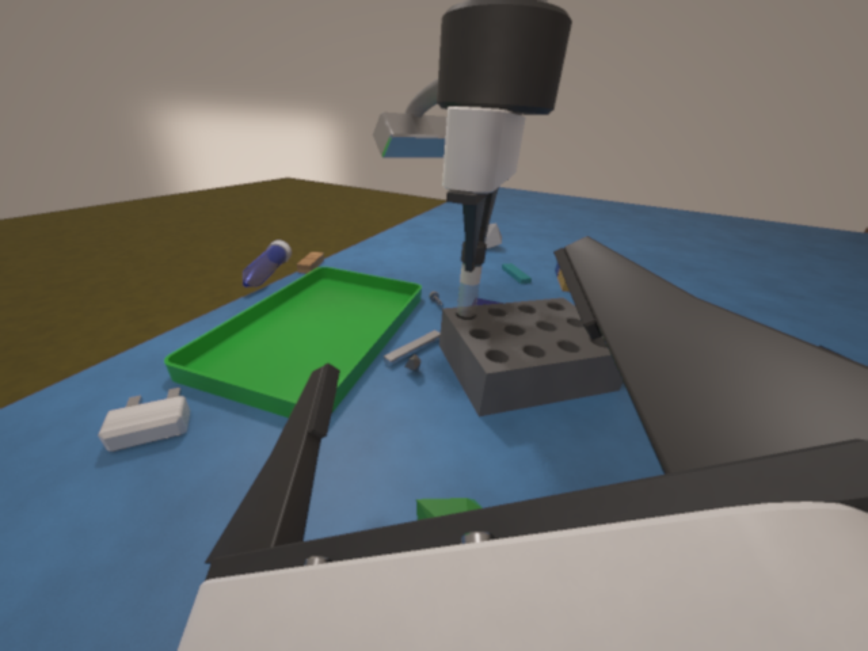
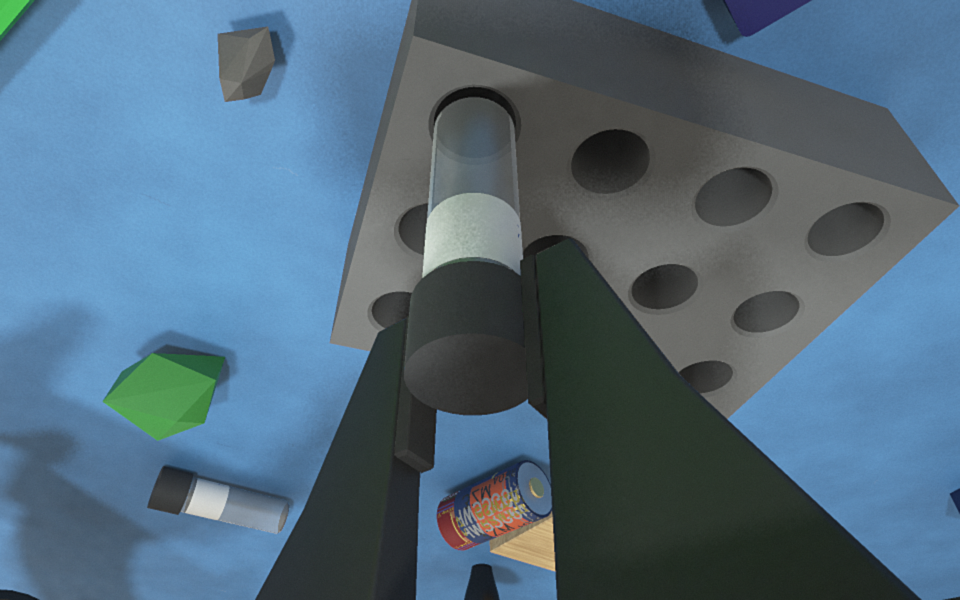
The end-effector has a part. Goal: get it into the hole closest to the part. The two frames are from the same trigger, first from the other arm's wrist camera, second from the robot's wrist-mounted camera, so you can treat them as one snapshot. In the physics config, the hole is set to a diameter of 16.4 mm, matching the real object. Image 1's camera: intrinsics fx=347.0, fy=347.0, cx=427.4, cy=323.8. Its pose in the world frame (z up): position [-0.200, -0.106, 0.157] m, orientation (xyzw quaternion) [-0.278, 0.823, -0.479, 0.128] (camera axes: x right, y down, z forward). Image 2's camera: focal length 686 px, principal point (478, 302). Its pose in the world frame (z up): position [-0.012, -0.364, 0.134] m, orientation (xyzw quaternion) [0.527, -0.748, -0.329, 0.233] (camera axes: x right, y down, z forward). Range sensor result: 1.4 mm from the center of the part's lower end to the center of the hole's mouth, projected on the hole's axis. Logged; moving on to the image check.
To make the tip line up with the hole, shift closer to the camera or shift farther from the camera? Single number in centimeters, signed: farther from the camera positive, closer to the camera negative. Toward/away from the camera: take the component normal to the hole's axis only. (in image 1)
0.00
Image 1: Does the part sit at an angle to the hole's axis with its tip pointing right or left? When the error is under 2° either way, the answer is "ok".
ok
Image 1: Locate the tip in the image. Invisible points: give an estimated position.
(465, 313)
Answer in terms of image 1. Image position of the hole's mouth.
(465, 314)
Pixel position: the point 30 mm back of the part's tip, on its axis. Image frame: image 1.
(470, 280)
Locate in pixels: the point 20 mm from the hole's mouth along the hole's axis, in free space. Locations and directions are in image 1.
(468, 293)
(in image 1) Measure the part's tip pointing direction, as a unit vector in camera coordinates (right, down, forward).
[-0.06, 0.86, 0.51]
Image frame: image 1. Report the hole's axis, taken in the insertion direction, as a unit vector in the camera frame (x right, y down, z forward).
[-0.06, 0.86, 0.51]
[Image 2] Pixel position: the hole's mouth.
(474, 126)
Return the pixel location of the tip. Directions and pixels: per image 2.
(474, 130)
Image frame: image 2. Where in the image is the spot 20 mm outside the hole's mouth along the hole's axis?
(474, 190)
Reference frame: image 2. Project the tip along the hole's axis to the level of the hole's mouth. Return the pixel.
(474, 126)
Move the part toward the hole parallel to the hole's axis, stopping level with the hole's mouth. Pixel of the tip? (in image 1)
(465, 314)
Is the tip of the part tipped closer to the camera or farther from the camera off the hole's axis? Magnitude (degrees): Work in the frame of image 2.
0°
